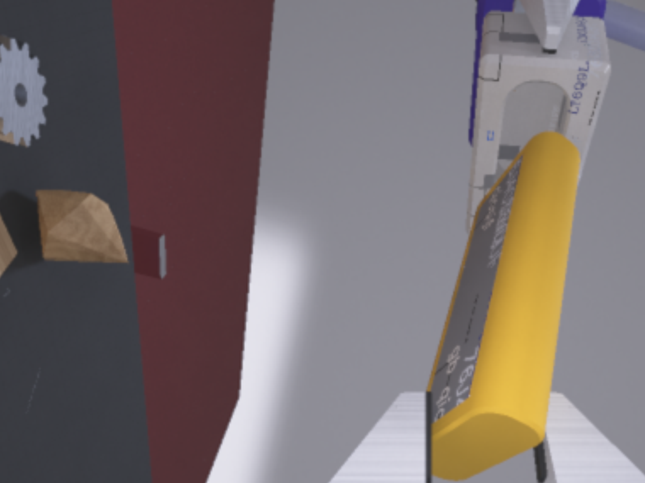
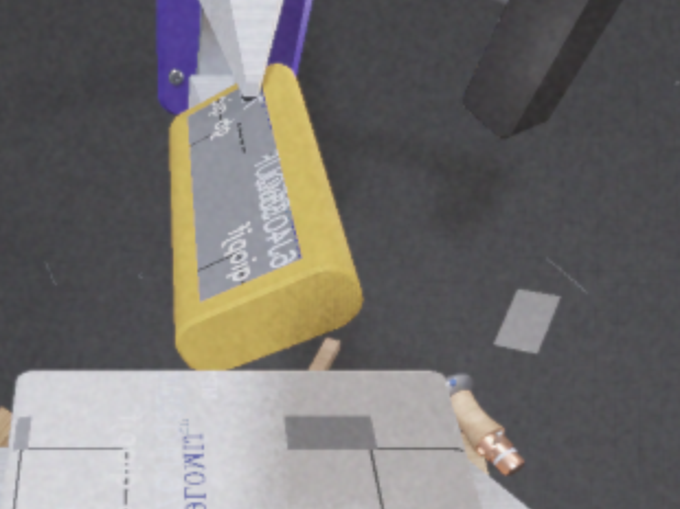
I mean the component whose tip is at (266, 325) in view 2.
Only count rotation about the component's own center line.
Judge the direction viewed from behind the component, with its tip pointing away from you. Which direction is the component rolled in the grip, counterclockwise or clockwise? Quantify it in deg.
clockwise, 29°
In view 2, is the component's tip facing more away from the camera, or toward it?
toward
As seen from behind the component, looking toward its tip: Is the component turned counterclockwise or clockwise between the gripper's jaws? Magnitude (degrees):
clockwise, 29°
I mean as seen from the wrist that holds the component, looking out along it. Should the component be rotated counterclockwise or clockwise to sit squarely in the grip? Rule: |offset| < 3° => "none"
counterclockwise
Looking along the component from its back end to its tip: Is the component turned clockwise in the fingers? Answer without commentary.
yes
